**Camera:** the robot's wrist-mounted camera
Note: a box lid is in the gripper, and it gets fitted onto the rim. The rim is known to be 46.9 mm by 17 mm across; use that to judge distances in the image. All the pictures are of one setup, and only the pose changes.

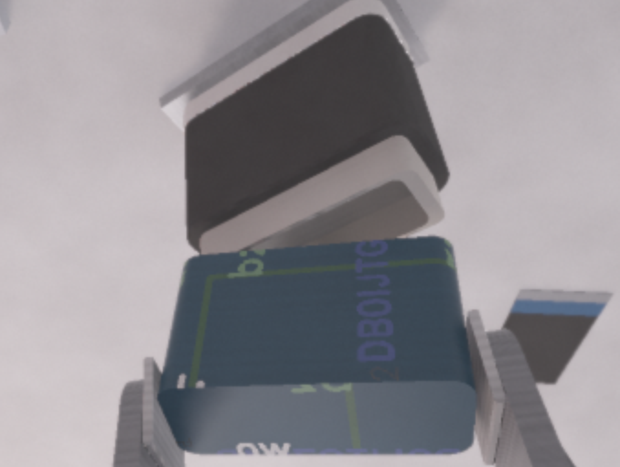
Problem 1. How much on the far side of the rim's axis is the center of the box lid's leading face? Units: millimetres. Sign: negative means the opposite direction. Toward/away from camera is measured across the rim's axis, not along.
+1.9
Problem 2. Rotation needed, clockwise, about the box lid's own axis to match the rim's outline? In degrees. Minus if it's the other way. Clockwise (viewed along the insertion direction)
-23
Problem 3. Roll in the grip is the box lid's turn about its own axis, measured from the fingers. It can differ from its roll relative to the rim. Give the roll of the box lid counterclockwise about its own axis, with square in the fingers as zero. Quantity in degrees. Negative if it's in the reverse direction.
0
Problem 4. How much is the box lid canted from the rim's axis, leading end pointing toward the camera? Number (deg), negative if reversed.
-7
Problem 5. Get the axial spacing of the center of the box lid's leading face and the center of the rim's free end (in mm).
7.7 mm

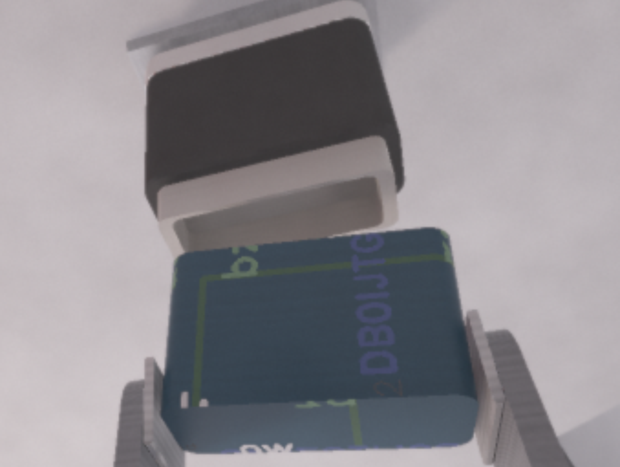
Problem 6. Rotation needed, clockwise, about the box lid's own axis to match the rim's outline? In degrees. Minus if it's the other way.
-3
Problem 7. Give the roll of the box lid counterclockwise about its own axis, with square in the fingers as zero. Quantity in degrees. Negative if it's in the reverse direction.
0
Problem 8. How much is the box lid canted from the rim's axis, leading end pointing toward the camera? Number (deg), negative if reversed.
+2
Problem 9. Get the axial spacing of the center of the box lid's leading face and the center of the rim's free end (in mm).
13.3 mm

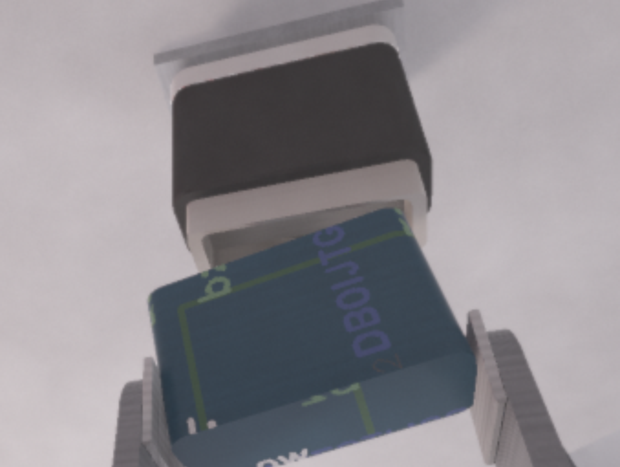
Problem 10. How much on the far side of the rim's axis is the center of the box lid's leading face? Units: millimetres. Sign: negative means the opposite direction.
-2.0
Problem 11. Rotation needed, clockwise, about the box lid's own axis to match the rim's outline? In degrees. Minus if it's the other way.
+5
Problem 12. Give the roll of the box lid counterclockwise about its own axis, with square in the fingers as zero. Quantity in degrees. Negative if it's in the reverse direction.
+5
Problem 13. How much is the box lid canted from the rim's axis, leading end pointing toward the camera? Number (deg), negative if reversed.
0
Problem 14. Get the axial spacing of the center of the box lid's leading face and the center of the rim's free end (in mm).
10.4 mm

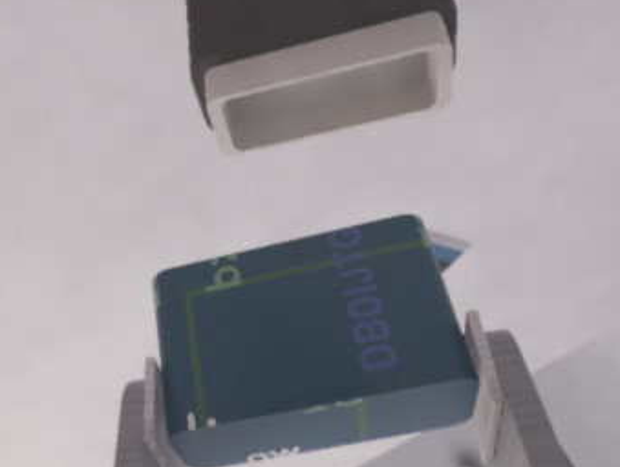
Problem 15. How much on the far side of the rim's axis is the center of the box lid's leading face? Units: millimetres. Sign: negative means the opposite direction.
+9.8
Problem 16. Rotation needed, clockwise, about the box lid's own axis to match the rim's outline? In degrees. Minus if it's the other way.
-2
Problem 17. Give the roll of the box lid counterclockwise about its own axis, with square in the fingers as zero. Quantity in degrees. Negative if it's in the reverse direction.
0
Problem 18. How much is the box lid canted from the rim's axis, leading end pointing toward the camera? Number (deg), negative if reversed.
+2
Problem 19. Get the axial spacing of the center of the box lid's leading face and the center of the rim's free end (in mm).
31.3 mm

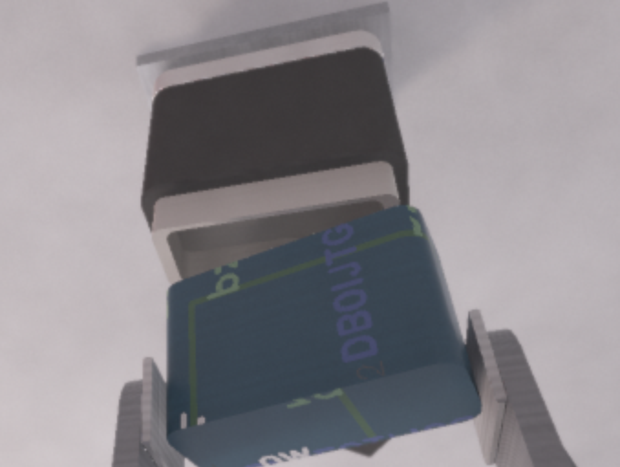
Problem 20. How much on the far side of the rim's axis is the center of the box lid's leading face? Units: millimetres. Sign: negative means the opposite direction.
+3.5
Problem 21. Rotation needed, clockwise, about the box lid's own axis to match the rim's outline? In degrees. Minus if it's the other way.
+14
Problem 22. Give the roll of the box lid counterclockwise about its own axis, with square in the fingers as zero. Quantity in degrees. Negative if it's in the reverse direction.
+14
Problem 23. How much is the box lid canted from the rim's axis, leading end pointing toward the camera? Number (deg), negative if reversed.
+4
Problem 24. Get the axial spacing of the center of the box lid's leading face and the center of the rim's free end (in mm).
5.6 mm

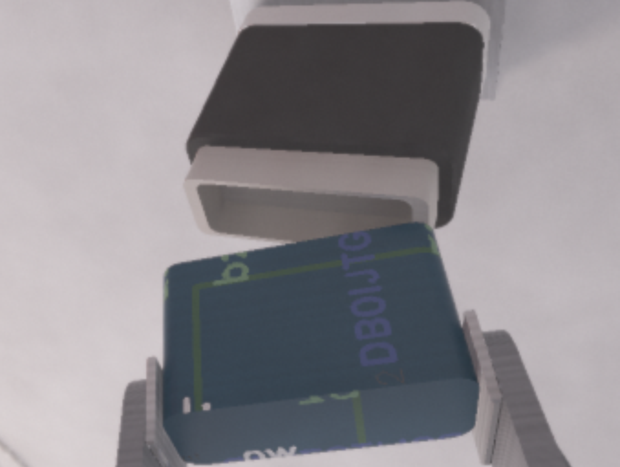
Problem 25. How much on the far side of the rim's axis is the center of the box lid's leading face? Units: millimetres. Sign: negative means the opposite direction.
+5.7
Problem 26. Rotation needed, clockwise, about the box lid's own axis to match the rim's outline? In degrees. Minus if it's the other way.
0
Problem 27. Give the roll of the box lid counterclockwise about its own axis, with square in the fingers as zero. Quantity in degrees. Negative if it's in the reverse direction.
0
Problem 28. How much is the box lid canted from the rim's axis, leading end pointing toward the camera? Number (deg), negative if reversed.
-7
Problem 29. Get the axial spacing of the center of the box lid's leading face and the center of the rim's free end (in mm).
9.2 mm

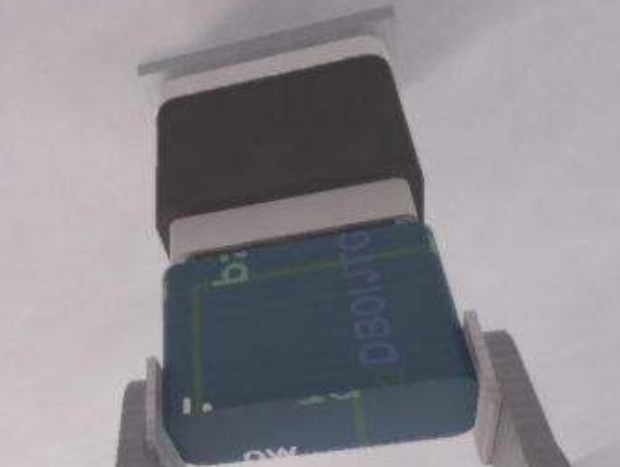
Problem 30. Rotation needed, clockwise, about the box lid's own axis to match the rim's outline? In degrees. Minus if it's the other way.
0
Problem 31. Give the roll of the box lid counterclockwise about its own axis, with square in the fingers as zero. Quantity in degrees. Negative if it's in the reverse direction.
0
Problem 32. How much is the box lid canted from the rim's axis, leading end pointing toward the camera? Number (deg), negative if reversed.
0
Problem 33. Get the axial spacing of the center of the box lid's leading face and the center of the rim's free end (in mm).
3.4 mm

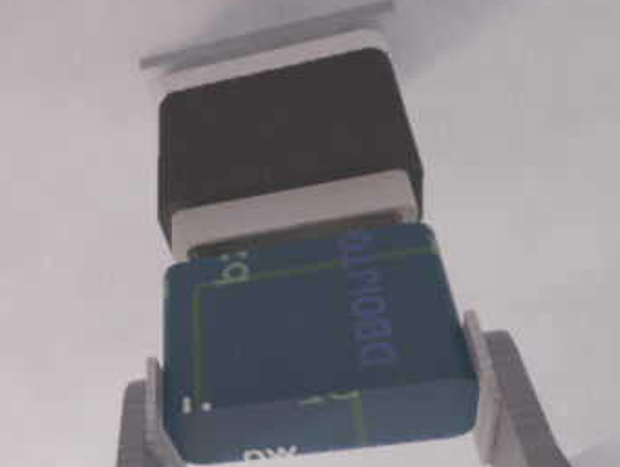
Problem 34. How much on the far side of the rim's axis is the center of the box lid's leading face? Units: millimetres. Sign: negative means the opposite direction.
0.0
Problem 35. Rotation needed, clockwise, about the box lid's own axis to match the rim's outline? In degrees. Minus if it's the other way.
0
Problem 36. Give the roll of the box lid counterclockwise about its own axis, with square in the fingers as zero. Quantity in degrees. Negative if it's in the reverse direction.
0
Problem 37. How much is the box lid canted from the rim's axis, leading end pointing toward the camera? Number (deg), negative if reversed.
0
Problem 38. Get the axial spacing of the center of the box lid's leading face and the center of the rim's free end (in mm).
5.6 mm
